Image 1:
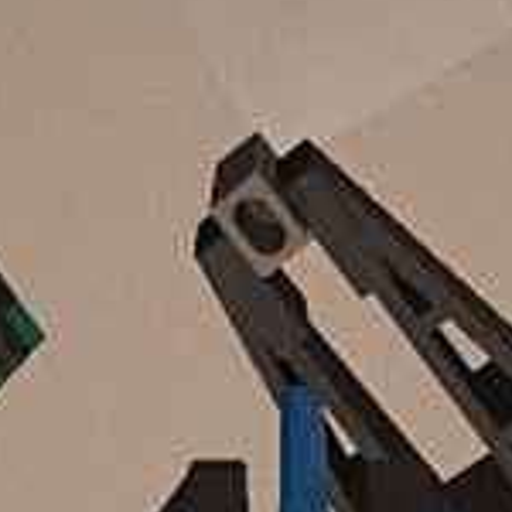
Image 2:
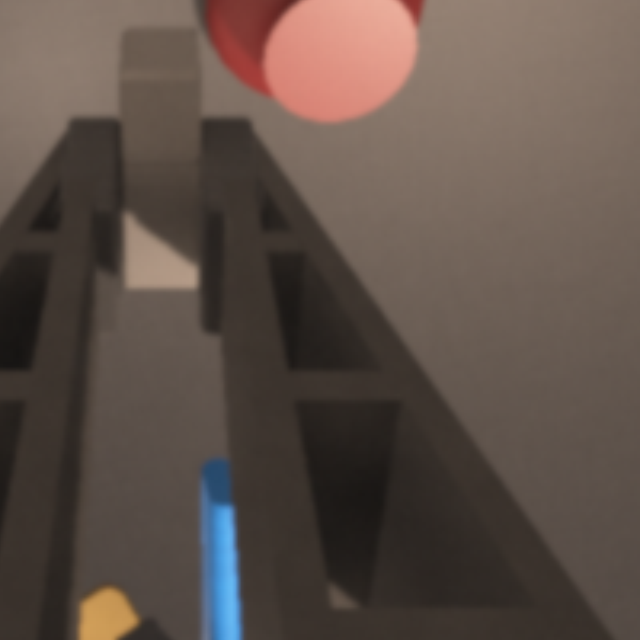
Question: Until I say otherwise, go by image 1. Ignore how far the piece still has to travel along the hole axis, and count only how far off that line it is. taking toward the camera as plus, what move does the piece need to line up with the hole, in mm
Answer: +20 mm

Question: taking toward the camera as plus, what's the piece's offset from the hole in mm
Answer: -20 mm

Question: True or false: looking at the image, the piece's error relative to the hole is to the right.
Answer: True

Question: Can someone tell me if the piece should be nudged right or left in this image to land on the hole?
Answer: It should be nudged left.

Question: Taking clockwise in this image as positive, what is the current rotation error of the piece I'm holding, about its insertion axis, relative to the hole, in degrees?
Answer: +10°

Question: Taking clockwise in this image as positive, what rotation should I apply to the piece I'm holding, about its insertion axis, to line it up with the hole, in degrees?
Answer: -10°

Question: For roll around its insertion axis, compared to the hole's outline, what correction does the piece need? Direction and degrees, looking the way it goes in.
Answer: Counterclockwise 10°
